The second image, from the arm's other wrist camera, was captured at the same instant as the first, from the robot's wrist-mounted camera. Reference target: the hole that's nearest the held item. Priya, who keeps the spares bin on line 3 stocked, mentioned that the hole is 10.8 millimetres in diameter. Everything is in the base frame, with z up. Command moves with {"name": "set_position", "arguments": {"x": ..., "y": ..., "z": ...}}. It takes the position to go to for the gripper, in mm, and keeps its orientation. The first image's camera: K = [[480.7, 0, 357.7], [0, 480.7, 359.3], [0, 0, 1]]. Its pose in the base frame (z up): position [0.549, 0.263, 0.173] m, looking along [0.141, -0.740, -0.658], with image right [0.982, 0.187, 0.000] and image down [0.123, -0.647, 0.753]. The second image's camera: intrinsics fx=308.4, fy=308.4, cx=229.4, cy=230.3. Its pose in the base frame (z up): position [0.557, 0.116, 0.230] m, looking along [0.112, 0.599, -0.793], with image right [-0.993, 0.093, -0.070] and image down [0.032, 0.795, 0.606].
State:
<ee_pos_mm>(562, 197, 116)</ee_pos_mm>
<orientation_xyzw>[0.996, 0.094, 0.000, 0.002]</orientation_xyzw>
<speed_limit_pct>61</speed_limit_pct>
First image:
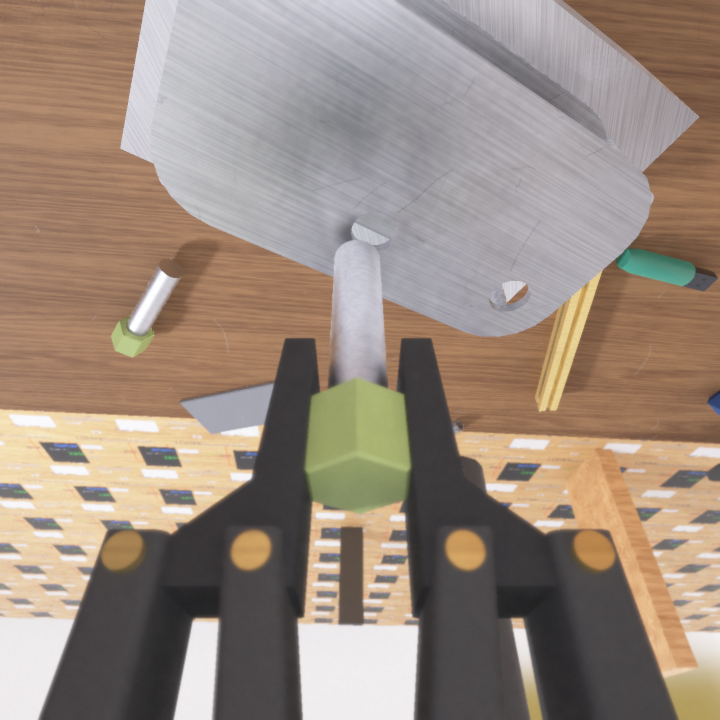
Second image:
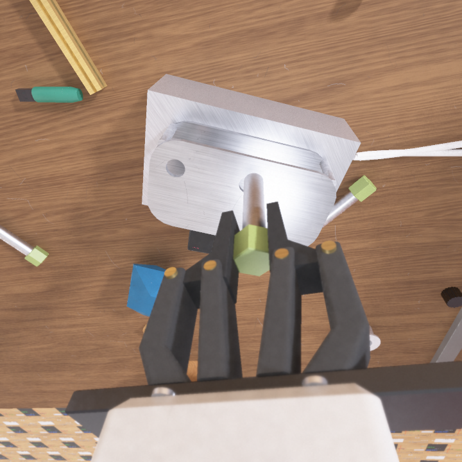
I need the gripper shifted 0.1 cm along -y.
{"name": "set_position", "arguments": {"x": 562, "y": 196, "z": 116}}

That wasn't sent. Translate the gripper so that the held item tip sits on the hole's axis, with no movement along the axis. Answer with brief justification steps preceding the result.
Now at (562, 197, 116)
Move by (3, 5, 0)
x: 562 + 3 = 565
y: 197 + 5 = 202
z: 116 + 0 = 116
So: {"name": "set_position", "arguments": {"x": 565, "y": 202, "z": 116}}
